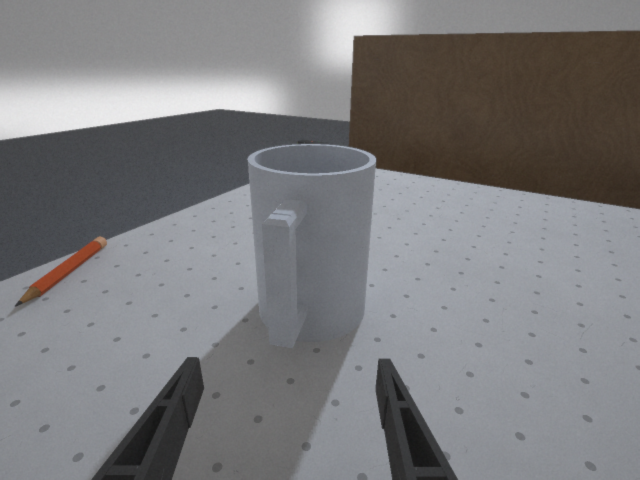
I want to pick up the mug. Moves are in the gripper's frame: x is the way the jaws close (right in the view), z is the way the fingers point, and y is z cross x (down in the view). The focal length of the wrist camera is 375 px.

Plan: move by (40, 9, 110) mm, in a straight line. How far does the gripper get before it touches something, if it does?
About 55 mm
